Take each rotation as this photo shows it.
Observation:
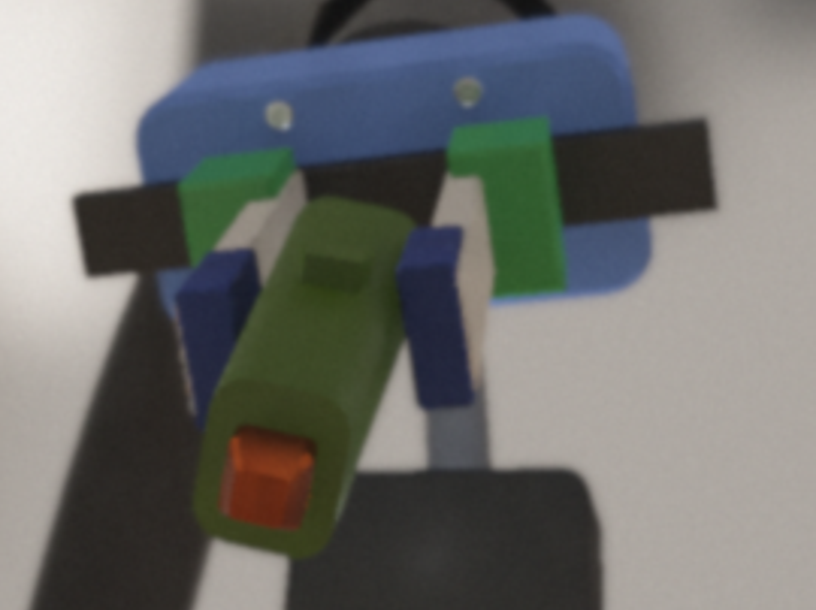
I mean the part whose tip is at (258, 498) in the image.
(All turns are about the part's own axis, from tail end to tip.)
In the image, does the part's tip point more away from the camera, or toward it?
Toward

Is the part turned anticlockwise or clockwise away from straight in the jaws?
Clockwise
